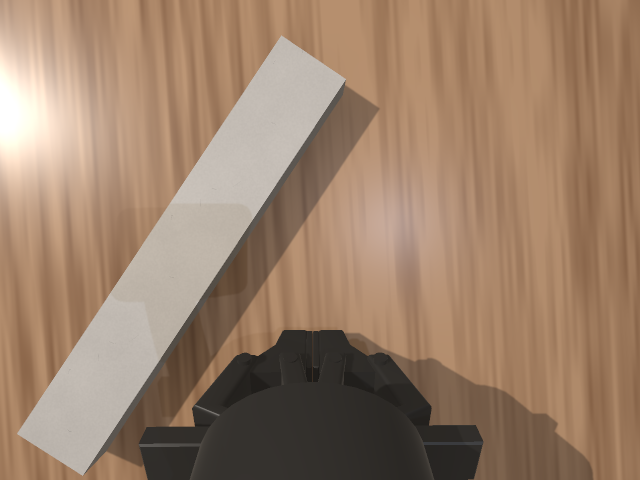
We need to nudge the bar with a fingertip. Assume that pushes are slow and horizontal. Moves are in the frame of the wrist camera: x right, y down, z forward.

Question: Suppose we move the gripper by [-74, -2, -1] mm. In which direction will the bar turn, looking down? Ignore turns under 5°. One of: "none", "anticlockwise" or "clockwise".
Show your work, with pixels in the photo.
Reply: The push goes from [312, 342] to [116, 338].
In the photo, it goes mostly left.
The center of mass is at [188, 255].
The push's line passes below the center of mass.
Pushing left, below the center of mass, turns it clockwise.
Answer: clockwise

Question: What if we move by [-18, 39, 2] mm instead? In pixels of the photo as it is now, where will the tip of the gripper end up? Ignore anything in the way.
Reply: [267, 441]
